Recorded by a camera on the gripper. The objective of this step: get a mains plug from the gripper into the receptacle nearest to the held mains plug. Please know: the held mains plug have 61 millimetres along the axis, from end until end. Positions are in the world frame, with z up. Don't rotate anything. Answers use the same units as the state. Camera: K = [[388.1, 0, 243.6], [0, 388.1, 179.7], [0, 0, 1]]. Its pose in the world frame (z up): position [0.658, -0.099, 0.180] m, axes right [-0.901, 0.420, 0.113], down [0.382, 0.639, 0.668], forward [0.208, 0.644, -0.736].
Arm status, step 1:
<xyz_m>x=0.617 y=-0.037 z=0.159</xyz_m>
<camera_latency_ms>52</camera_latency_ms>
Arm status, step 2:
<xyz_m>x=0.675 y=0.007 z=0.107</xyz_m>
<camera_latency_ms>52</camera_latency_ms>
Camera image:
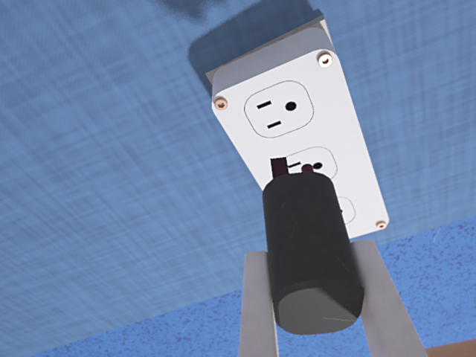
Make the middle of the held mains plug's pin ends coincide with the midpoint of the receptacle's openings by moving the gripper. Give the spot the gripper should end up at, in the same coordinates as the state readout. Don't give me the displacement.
x=0.673 y=0.007 z=0.066
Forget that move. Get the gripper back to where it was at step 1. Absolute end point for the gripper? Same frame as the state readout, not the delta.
x=0.617 y=-0.037 z=0.159
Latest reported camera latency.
52 ms
